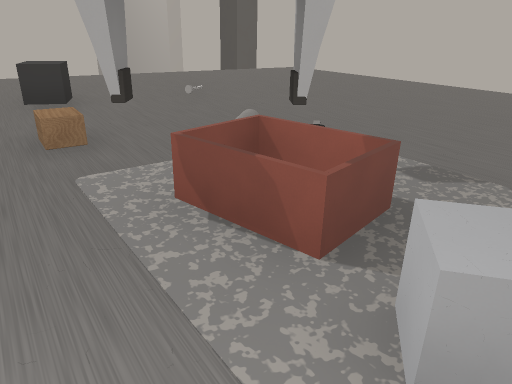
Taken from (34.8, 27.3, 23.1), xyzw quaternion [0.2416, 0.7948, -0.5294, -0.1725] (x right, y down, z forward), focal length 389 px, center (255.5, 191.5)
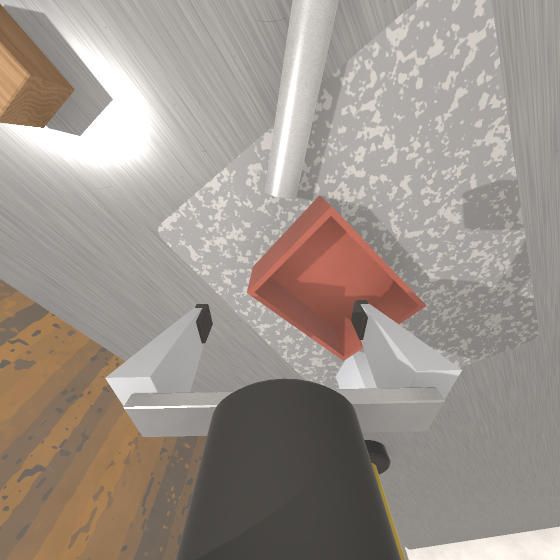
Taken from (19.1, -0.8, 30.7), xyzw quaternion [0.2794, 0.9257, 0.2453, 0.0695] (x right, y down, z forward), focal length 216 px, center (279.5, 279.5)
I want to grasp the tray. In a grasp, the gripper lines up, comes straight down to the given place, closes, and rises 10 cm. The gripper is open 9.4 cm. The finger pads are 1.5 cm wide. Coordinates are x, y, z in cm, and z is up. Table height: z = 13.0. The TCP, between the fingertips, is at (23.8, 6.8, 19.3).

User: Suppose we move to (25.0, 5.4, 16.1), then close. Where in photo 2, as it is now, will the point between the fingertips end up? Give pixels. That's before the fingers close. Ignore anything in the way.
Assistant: (259, 282)

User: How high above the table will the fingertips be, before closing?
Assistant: 3.1 cm

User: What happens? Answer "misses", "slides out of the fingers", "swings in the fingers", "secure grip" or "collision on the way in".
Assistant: secure grip
